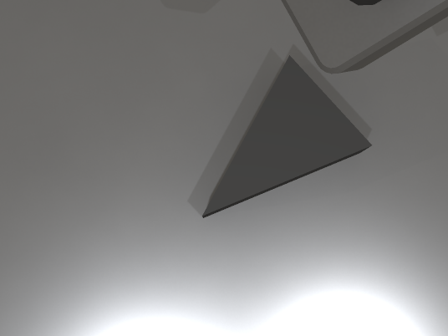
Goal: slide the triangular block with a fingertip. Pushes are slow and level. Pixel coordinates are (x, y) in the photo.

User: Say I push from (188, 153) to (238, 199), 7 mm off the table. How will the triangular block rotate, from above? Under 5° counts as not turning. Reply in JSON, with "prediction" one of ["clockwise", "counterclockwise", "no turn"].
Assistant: {"prediction": "counterclockwise"}
